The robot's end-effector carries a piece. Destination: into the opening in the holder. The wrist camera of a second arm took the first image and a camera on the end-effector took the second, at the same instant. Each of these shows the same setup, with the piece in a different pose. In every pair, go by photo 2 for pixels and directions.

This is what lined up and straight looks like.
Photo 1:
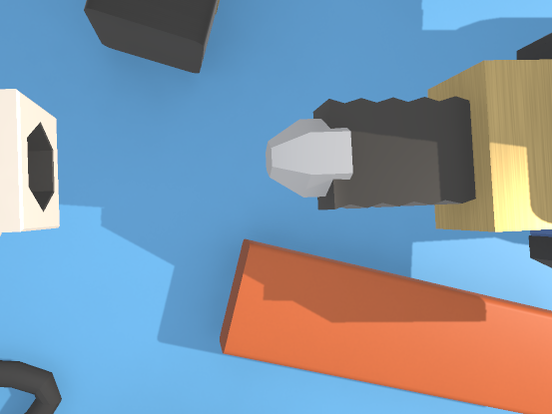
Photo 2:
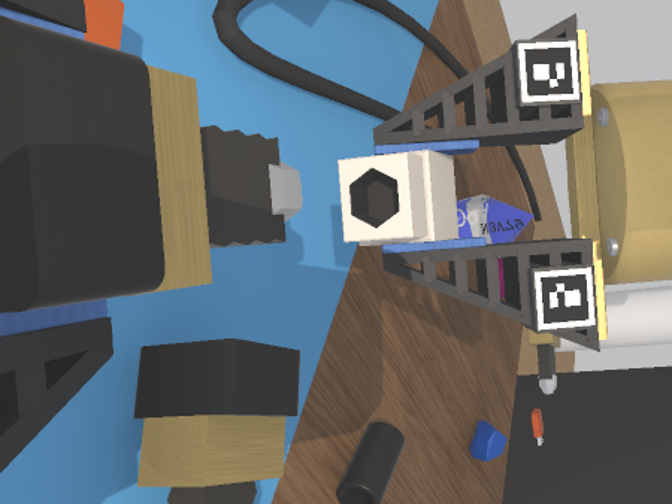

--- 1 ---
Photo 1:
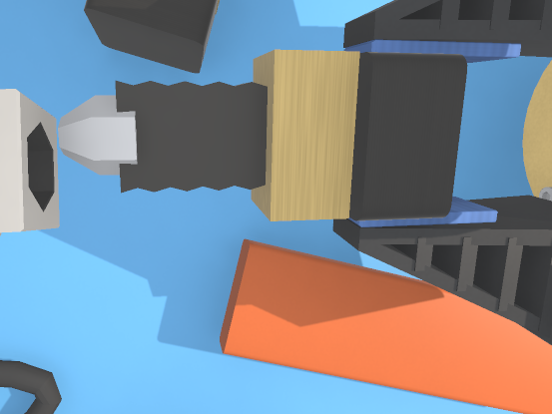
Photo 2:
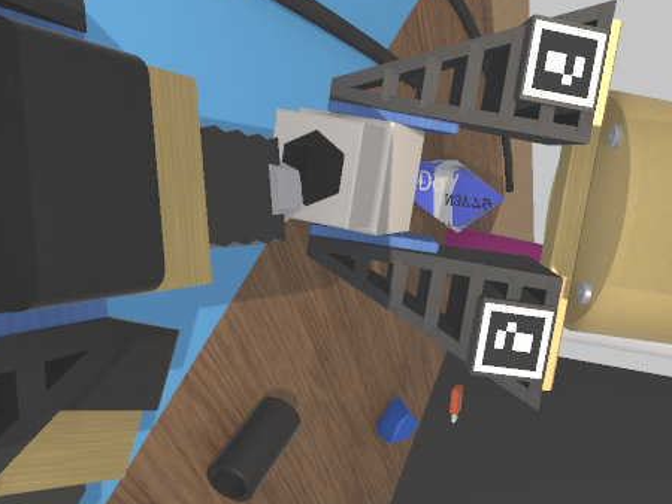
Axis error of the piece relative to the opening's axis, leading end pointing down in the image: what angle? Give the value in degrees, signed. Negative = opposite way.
+1
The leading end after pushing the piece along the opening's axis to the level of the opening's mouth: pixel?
(296, 193)

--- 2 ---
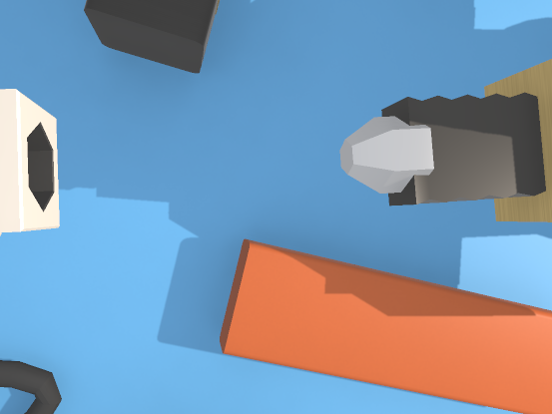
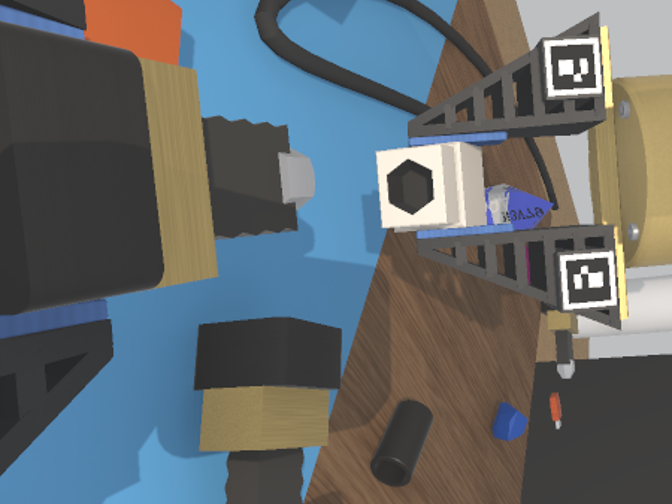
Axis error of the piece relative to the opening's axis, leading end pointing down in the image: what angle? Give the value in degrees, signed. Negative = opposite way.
-2
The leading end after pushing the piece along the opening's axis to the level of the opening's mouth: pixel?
(410, 186)

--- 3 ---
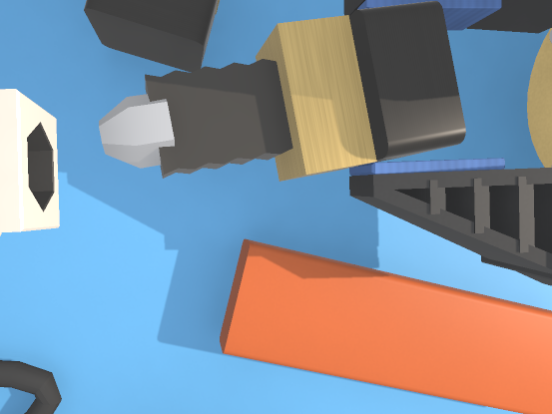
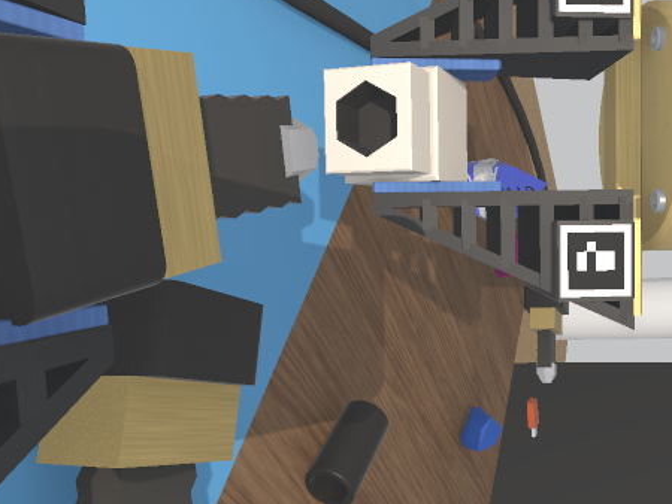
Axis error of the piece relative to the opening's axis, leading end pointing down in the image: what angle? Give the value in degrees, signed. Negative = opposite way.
-9
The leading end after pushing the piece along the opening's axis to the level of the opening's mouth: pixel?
(327, 152)

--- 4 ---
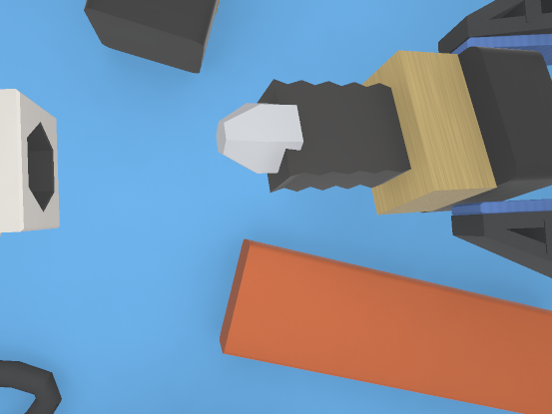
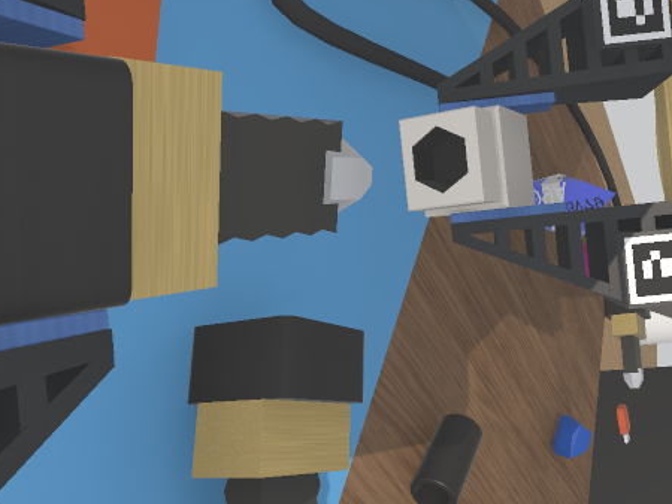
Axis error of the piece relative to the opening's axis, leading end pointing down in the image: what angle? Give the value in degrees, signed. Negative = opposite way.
-4
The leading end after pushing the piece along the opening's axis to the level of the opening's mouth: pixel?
(434, 180)
